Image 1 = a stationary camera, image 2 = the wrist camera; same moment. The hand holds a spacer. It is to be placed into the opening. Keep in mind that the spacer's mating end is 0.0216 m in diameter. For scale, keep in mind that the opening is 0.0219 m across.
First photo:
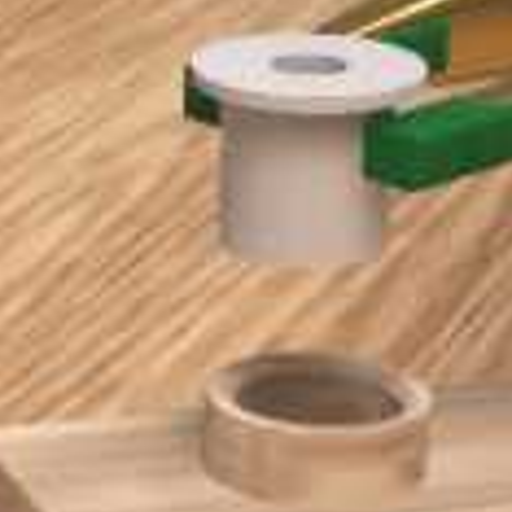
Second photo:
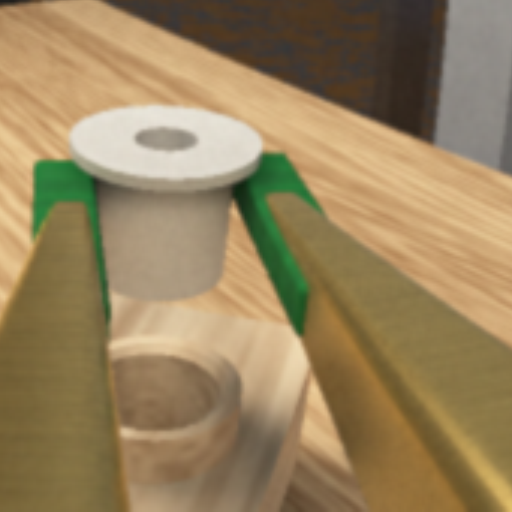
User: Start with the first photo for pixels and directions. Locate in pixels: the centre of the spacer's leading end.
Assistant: (304, 240)
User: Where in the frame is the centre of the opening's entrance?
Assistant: (318, 392)
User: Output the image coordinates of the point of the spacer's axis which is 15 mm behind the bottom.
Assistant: (307, 125)
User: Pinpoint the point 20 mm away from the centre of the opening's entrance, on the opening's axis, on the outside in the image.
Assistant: (327, 244)
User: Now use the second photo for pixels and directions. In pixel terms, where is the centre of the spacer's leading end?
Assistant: (156, 266)
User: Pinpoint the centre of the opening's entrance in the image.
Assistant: (153, 384)
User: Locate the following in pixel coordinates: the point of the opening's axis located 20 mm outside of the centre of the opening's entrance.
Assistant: (159, 288)
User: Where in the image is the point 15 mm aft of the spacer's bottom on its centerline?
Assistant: (162, 184)
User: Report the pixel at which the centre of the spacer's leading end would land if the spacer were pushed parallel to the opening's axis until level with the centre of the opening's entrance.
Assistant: (149, 369)
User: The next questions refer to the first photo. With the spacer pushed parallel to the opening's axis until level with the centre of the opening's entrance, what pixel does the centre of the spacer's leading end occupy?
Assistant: (295, 400)
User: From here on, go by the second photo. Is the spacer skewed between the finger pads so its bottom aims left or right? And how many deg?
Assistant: 1.8° left
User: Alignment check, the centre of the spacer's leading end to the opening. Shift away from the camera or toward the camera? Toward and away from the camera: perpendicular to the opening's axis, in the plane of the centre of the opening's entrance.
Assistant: Toward
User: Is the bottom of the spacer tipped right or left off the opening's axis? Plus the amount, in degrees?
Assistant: 1.6° left
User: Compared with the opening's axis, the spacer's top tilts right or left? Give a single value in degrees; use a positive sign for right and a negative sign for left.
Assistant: 1.6
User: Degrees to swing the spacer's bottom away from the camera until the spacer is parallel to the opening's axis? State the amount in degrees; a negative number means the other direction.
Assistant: 0.9
